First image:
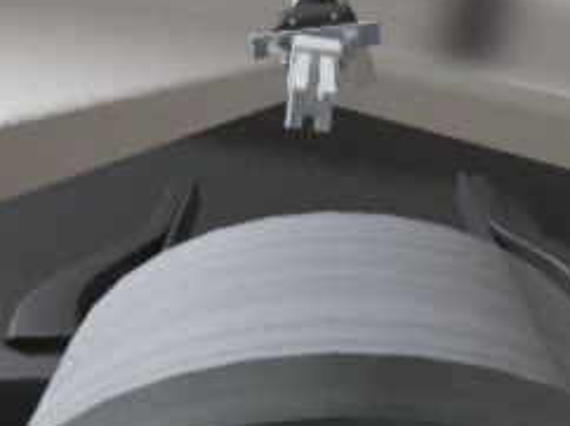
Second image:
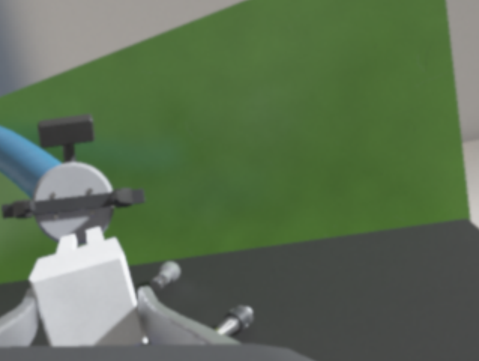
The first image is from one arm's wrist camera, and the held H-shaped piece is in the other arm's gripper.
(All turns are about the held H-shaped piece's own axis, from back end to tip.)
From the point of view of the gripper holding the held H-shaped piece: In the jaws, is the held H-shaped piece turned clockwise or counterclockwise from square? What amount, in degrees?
Counterclockwise, 15°
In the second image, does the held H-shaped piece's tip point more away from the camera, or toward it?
Away
